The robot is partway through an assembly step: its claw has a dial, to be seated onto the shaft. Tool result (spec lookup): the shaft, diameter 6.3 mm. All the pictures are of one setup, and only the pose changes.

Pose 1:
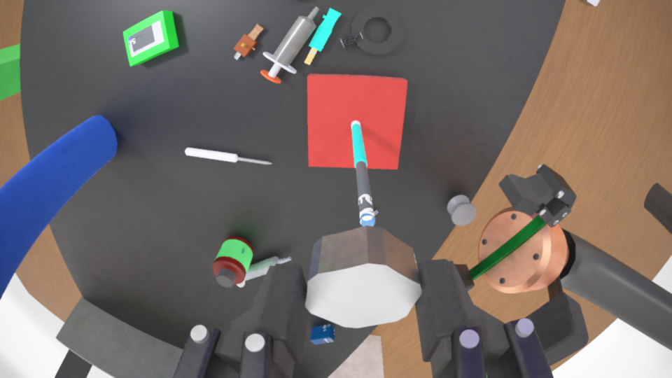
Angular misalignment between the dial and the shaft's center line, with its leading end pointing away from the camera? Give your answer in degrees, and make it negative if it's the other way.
-3
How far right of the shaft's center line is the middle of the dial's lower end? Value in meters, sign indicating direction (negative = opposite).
-0.0036
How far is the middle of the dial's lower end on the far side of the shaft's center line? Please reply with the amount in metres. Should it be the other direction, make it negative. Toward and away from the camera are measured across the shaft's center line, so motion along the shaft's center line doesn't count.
-0.0065

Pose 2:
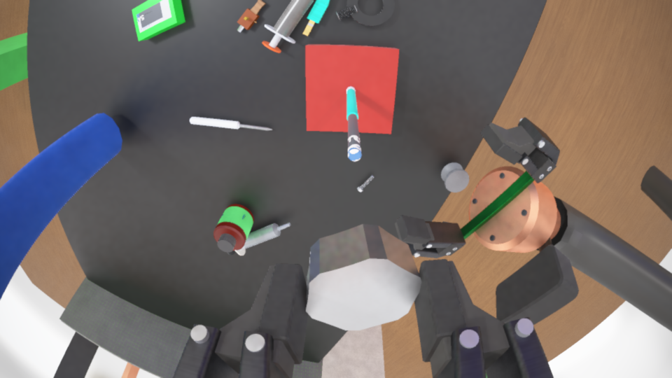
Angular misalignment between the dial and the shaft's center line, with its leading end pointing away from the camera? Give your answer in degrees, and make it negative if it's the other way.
3
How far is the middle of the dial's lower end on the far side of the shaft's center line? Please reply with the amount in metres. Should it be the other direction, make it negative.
0.0110

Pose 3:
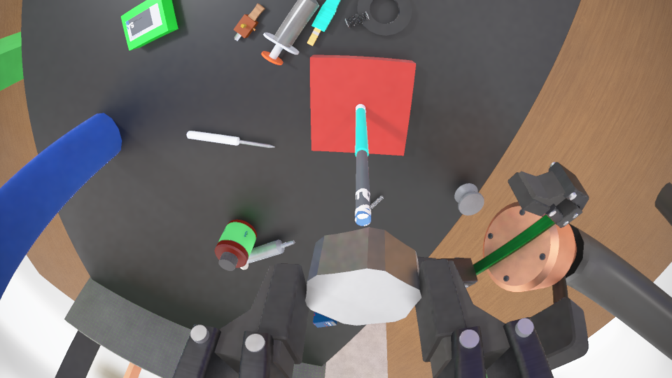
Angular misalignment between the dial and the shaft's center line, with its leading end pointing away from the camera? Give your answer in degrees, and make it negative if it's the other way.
-3
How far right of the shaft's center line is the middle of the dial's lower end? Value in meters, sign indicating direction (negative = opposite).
0.0000
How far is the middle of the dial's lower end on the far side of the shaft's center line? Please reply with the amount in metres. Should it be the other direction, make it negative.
-0.0037

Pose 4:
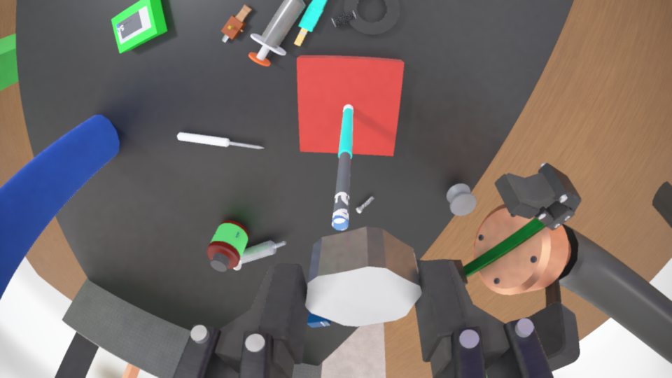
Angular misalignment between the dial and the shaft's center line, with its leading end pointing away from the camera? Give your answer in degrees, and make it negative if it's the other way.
-1
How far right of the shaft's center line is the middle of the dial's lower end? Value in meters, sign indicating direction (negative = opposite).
0.0079
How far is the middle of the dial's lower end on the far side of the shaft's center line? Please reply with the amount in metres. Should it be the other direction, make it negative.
-0.0039

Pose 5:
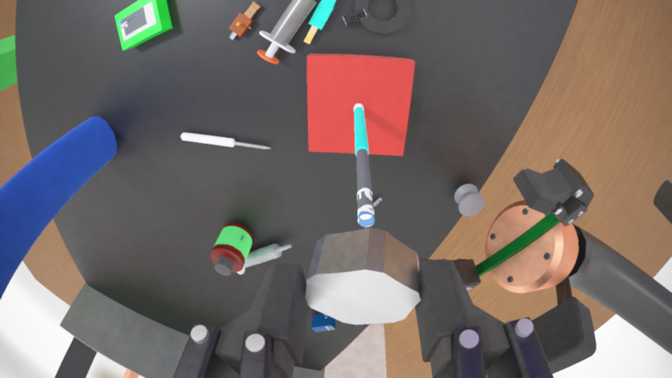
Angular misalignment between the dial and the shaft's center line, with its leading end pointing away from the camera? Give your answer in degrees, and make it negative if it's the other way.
-4
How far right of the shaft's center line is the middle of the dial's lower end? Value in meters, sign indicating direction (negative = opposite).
-0.0012
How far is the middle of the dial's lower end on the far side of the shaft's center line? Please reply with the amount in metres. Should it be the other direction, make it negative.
0.0002

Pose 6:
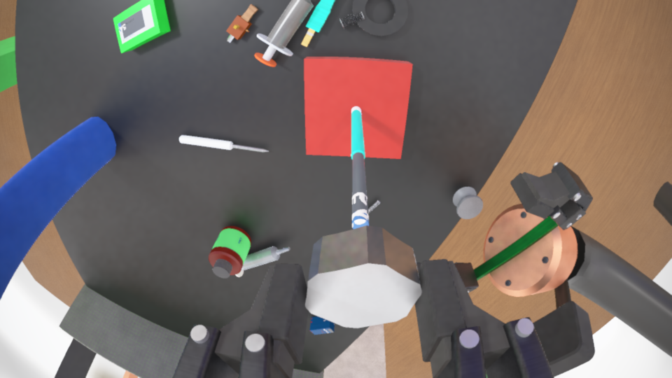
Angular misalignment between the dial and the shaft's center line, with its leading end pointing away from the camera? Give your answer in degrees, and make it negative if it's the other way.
0
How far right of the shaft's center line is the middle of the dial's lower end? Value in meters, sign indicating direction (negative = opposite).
0.0000
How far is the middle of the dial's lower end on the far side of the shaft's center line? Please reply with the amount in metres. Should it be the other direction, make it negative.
0.0000

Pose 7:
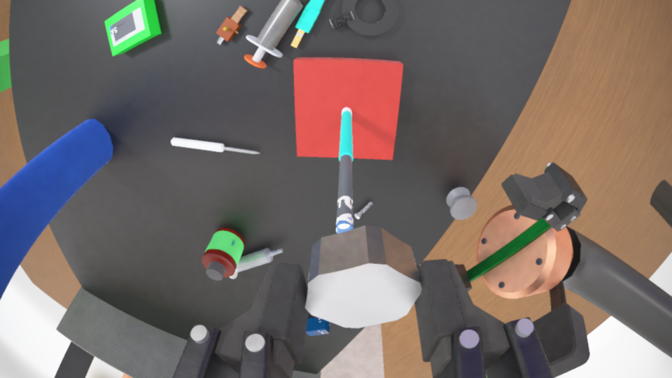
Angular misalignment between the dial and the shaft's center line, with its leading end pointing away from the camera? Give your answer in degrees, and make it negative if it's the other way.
0
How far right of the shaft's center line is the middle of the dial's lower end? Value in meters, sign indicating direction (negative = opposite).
0.0052
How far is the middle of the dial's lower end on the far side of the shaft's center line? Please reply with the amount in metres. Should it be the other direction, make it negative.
-0.0001
